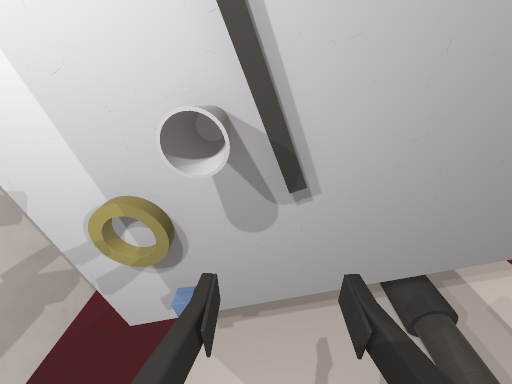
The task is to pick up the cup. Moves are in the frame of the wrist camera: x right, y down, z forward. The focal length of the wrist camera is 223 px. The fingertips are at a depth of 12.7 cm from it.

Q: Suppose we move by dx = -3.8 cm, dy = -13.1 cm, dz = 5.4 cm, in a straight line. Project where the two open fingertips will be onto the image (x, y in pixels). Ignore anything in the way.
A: (183, 98) and (268, 97)

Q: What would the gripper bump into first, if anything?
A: The cup

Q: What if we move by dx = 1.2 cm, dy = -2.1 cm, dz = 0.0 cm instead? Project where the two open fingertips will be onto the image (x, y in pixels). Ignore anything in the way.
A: (240, 250) and (362, 251)
